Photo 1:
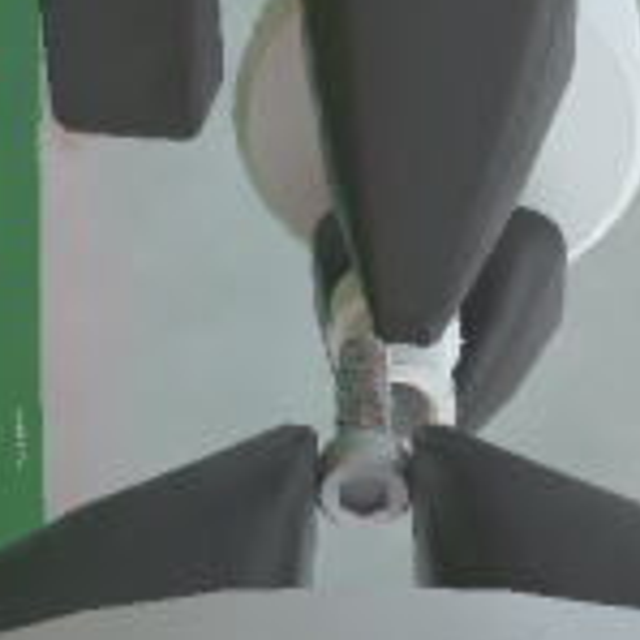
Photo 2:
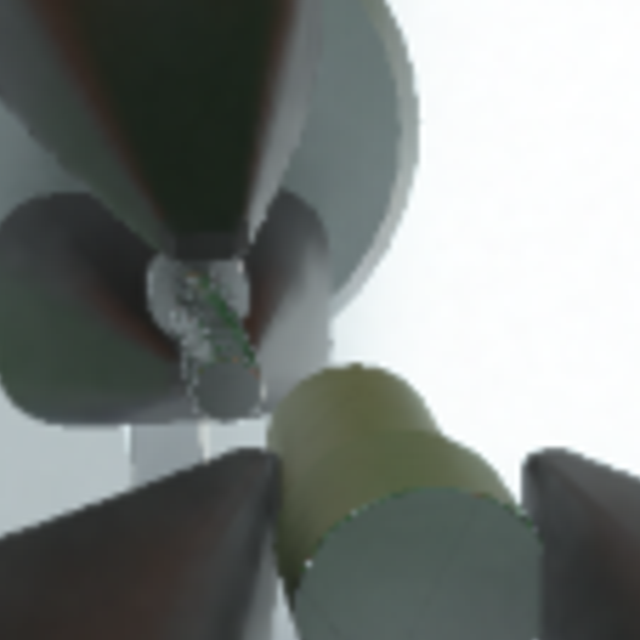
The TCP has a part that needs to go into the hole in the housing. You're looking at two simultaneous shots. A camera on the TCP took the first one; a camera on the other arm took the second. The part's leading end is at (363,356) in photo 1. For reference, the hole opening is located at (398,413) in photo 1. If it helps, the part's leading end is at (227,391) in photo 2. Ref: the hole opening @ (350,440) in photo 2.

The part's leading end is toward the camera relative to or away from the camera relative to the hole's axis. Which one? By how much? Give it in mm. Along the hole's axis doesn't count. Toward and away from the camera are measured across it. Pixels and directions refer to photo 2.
5.4 mm toward

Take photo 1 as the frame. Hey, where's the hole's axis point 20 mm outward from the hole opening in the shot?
(404,525)

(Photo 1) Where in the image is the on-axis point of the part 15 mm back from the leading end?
(364,435)

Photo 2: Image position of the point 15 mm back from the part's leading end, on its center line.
(206,320)

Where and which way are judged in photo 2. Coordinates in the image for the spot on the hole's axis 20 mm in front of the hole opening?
(306,342)

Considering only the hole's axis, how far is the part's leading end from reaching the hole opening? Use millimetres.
2.2 mm

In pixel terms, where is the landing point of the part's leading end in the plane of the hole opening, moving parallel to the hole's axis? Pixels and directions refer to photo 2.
(230,403)

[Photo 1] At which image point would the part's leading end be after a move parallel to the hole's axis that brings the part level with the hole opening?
(363,345)
